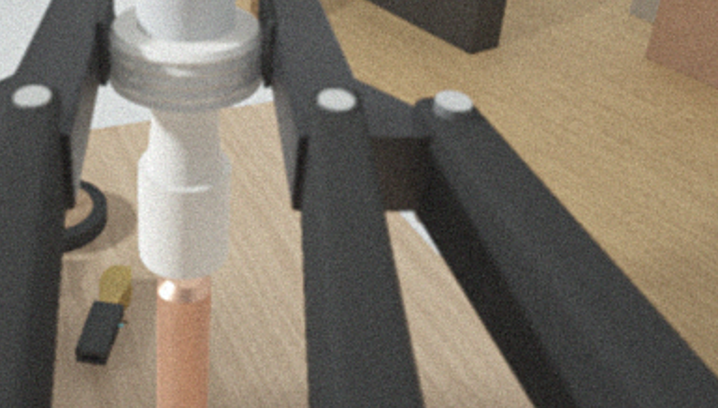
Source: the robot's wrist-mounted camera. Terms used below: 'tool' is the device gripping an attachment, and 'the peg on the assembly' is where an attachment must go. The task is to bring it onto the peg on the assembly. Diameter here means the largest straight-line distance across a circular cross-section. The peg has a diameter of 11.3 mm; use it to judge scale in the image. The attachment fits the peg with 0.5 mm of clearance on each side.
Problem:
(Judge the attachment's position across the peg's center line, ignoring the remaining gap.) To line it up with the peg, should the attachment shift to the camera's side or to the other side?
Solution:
the other side

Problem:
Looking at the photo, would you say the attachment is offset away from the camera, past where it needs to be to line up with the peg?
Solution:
No

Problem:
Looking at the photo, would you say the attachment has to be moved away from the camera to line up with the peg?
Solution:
Yes
